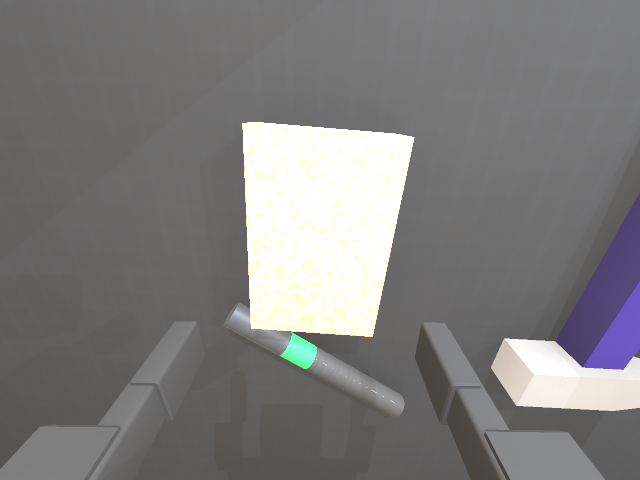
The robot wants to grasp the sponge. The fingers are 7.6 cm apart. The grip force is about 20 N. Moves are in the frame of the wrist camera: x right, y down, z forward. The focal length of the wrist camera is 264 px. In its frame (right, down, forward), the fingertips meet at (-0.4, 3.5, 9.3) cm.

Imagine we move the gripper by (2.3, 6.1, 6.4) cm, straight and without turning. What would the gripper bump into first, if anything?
Nothing
